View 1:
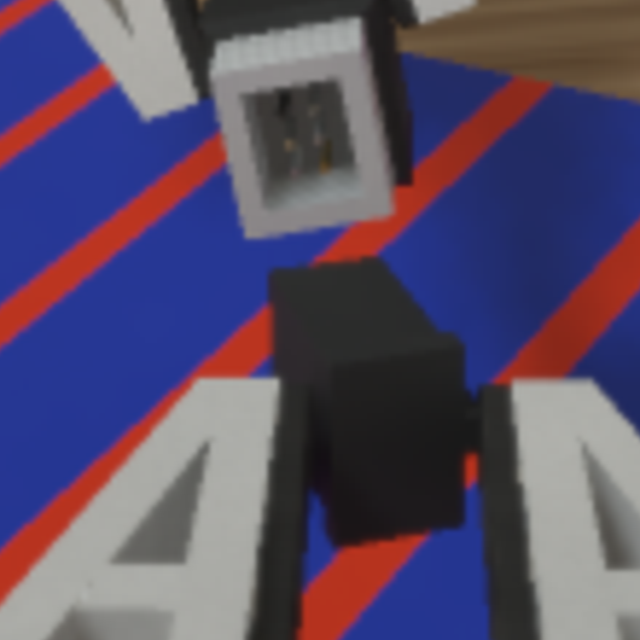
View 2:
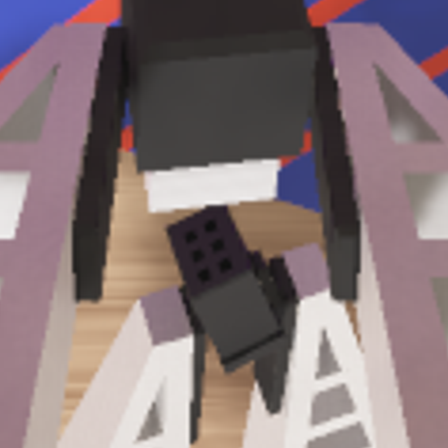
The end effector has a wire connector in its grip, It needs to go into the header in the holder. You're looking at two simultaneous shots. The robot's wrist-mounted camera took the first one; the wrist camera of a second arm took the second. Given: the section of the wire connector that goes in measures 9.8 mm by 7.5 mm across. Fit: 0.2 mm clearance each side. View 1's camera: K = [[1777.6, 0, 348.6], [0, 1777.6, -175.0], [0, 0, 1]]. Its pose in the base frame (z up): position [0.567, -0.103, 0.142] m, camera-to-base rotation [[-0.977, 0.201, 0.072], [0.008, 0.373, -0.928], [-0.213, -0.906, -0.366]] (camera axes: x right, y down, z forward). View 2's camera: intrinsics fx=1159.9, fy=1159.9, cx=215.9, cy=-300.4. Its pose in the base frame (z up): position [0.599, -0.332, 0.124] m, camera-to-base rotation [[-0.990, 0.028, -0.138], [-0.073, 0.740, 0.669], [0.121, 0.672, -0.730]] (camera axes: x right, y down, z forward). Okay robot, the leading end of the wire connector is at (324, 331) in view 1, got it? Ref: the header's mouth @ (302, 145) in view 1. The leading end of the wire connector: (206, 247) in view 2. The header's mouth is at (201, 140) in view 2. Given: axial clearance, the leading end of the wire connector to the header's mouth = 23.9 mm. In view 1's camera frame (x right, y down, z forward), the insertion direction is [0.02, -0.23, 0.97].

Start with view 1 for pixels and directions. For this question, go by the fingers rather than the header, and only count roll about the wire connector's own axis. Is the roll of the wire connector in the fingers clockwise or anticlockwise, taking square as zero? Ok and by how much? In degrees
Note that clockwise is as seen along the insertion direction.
1 degree anticlockwise

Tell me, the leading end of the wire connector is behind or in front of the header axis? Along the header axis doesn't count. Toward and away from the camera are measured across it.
behind

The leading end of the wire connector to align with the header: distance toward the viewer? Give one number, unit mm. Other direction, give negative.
+2.3

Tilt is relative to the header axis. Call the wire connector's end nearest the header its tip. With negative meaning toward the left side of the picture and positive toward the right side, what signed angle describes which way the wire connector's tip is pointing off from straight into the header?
-18°

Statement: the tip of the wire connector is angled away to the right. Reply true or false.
false

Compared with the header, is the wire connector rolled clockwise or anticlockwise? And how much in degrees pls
10 degrees clockwise

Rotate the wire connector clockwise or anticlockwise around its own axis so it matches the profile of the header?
anticlockwise

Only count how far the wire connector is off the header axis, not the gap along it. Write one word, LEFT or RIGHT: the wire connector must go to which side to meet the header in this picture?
LEFT

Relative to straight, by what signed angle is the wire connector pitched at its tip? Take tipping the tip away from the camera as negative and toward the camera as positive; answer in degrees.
-6°

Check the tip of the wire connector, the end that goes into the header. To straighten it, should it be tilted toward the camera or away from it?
Toward the camera
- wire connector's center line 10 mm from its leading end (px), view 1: (370, 401)
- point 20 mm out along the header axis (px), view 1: (287, 267)
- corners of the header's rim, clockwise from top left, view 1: (239, 94), (339, 77), (363, 196), (265, 212)
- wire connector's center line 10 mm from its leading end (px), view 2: (229, 291)
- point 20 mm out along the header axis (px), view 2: (193, 255)
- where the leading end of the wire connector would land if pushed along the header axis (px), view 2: (218, 112)
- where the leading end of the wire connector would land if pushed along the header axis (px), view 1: (336, 176)

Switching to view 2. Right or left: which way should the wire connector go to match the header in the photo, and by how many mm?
Left, 1.4 mm

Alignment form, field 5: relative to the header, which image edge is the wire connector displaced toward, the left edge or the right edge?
Right edge
